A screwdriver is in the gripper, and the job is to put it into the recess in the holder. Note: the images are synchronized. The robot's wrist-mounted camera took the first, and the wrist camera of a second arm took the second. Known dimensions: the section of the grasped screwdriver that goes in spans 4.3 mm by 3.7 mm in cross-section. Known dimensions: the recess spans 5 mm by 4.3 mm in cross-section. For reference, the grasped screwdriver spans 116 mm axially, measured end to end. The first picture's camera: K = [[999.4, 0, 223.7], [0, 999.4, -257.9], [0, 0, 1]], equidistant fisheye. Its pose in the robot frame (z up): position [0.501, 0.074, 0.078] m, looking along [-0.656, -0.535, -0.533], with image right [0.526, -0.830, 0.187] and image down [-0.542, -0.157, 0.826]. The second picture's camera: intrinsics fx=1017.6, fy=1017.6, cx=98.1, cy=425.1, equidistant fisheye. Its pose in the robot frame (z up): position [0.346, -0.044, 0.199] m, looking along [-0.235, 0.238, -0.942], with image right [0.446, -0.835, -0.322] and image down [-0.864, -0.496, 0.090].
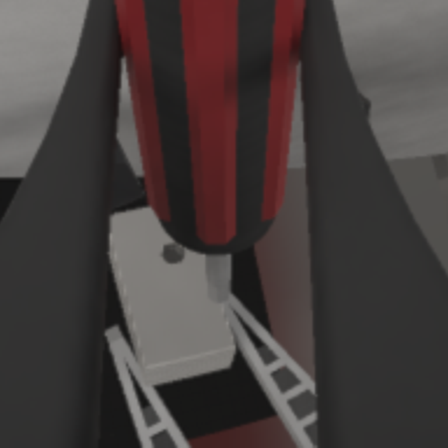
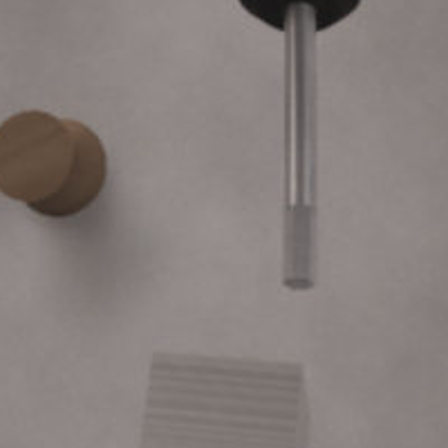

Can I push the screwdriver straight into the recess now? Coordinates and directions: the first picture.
Not yet. Swing the screwdriver's tail end 4° right, pivoting on its tip. Turn it 7° clockwise, as seen from its tail end. Move the screwdriver 9.6 mm left and 10.8 mm away from the camera. Then guide it straight in.
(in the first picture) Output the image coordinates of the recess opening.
(173, 253)
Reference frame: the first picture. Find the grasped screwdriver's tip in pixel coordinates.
(219, 293)
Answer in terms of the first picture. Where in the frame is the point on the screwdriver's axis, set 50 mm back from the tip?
(215, 182)
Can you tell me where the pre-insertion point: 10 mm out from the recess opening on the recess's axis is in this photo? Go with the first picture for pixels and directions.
(174, 235)
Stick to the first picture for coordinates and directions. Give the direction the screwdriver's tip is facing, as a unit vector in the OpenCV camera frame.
[0.01, 0.77, 0.64]
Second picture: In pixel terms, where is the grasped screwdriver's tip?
(299, 285)
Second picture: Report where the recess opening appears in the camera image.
(262, 393)
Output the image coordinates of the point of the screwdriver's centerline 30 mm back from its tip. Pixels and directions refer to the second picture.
(300, 76)
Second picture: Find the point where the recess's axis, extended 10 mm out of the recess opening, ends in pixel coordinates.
(270, 322)
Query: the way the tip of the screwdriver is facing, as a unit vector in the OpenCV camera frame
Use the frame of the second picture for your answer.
[-0.07, 0.98, -0.19]
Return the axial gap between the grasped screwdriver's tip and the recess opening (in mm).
11.3 mm
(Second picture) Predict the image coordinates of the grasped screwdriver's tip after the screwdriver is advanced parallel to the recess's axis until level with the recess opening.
(290, 374)
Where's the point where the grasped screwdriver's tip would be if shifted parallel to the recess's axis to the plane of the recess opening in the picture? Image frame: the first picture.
(215, 311)
